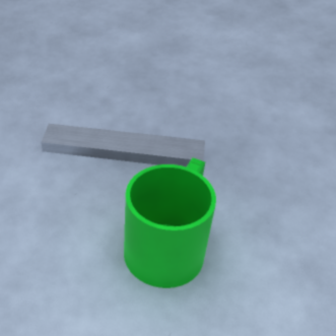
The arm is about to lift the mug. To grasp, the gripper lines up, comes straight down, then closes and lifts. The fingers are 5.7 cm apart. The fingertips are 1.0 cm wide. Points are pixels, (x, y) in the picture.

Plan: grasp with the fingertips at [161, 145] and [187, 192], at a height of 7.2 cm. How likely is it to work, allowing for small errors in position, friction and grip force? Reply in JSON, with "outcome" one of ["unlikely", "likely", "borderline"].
{"outcome": "borderline"}
